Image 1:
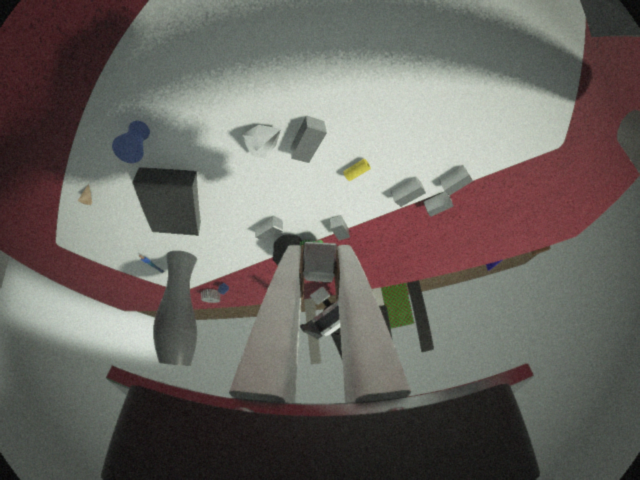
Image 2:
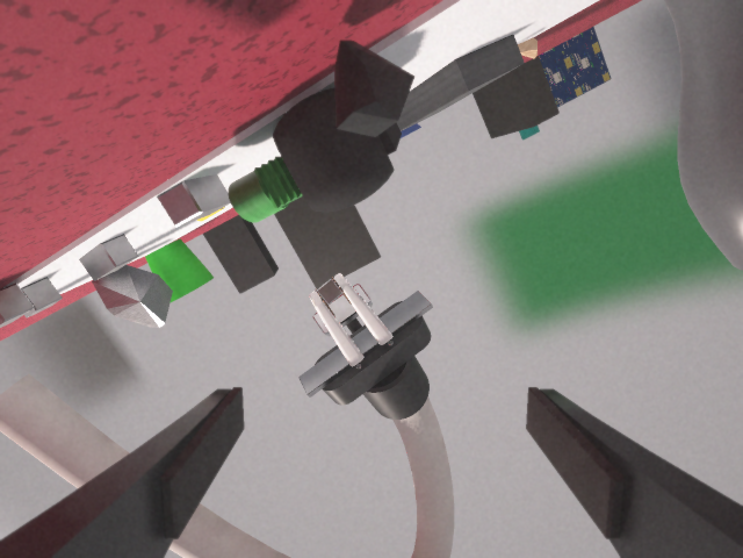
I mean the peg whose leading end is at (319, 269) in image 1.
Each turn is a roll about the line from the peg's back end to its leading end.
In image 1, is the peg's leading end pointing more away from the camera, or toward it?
away
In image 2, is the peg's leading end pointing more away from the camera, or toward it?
toward
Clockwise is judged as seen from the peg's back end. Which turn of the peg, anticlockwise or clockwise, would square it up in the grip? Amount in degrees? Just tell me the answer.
anticlockwise, 4 degrees
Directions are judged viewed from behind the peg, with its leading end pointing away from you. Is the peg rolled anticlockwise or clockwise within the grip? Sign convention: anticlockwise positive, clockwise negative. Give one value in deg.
-4
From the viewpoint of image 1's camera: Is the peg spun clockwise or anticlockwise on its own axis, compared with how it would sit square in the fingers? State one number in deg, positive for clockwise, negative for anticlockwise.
4
